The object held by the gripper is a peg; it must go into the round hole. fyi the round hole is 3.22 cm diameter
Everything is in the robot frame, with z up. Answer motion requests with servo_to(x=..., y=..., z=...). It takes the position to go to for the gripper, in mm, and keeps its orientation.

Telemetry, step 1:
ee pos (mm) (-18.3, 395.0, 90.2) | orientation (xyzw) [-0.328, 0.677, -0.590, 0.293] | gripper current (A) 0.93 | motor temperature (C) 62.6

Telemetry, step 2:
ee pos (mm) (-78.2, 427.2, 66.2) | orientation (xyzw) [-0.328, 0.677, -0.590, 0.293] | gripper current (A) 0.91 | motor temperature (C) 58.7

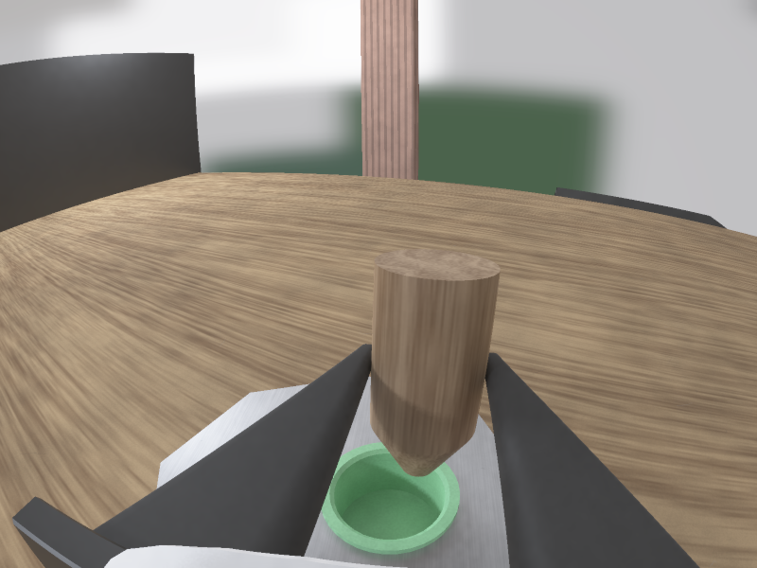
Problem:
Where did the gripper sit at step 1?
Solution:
(-18.3, 395.0, 90.2)
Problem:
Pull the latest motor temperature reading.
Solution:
58.7 C
